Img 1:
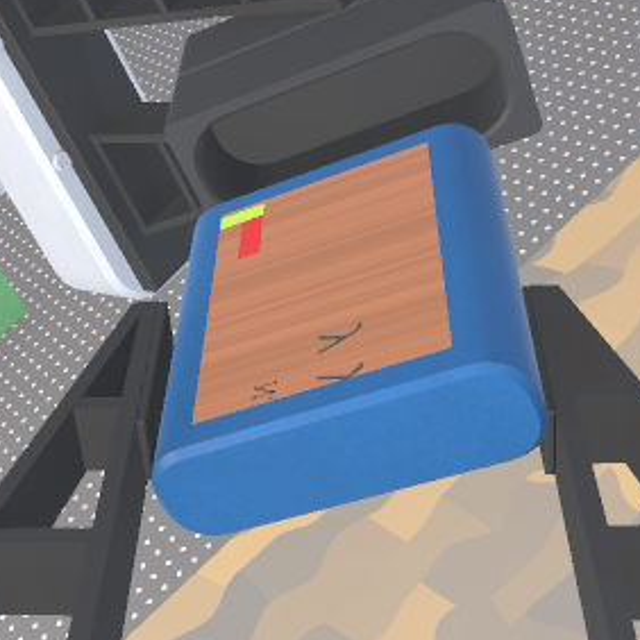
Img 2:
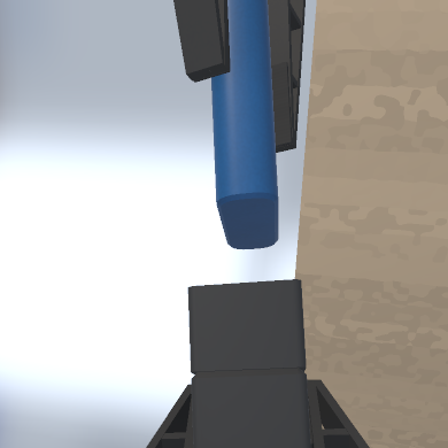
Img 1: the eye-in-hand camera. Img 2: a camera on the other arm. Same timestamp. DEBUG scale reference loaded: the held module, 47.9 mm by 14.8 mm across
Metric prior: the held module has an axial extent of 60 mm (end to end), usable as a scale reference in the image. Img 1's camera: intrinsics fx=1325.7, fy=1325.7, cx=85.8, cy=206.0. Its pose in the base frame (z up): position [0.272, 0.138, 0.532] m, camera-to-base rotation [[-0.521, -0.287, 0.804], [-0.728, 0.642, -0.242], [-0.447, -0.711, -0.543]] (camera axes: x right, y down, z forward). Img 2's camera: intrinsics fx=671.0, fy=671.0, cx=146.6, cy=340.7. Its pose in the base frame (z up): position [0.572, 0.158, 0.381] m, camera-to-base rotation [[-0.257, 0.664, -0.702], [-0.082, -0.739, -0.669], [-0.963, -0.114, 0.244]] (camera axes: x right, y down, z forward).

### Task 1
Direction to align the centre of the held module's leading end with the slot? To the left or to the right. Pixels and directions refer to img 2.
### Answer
Left
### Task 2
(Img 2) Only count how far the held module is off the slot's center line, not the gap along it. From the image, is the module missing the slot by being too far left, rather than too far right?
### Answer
No
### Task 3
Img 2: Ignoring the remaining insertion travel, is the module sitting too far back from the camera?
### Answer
No.
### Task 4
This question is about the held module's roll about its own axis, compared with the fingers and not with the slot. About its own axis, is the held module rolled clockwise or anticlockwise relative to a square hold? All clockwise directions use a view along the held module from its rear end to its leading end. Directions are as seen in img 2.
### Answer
Anticlockwise
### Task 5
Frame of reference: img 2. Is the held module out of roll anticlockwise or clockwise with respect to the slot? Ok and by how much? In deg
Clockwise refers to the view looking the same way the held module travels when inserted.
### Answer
0.0°
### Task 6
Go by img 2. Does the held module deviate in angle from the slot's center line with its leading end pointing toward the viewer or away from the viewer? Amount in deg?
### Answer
Away, 0.1°
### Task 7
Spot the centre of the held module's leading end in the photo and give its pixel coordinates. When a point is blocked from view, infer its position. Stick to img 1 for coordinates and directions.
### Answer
[340, 202]
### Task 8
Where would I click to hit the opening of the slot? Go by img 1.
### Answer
[348, 129]
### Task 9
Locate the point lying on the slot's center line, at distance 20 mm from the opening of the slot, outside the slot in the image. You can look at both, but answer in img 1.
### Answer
[349, 188]
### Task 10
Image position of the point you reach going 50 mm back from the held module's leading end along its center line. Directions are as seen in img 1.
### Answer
[341, 405]
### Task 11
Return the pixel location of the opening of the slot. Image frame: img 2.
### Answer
[248, 305]
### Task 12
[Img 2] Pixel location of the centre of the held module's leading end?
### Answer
[250, 227]
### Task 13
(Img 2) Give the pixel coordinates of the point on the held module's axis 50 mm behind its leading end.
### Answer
[241, 52]
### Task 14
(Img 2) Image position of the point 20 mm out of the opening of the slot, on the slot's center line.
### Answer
[245, 232]
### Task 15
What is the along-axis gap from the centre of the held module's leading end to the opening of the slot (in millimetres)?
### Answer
20.9 mm
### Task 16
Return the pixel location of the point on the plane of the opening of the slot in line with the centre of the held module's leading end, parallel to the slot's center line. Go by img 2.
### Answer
[253, 303]
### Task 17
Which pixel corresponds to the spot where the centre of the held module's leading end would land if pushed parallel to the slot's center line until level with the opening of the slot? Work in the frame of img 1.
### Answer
[340, 140]
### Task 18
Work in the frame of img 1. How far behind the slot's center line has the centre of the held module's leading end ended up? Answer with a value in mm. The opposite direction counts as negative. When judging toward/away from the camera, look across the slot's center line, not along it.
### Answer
+2.0
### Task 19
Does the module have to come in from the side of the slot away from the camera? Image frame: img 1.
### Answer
Yes
